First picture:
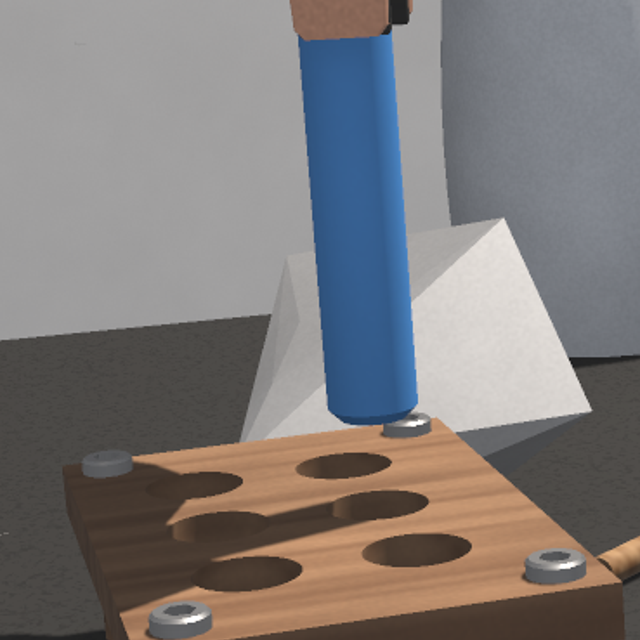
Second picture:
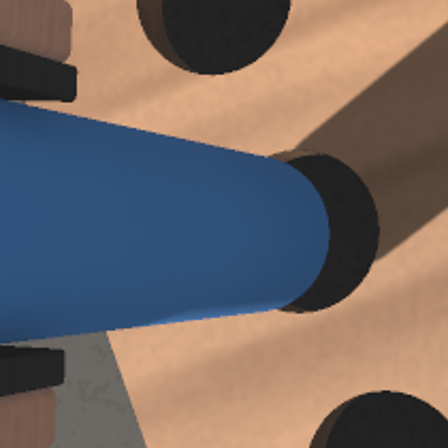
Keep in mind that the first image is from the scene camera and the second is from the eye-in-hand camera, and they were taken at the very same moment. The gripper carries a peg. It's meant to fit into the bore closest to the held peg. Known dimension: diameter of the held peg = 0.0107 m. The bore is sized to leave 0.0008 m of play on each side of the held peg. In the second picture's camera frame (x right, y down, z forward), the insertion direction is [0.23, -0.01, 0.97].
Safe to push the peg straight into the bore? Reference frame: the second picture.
Yes. It's lined up and straight, so push it straight in.
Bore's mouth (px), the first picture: [377, 504]
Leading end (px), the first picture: [373, 417]
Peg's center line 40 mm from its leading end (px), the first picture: [348, 80]
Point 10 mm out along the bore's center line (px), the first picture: [371, 423]
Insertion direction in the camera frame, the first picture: [0.07, 0.98, 0.21]
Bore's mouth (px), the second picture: [298, 231]
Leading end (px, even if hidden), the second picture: [258, 234]
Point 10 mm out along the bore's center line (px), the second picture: [264, 229]
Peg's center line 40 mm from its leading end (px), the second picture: [38, 224]
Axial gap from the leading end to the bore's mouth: 0.0107 m
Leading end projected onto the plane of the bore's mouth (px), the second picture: [295, 236]
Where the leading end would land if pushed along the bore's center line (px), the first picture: [380, 503]
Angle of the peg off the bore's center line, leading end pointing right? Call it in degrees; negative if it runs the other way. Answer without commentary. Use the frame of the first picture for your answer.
0
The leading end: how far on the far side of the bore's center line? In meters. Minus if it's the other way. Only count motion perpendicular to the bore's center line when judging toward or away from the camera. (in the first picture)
0.0003
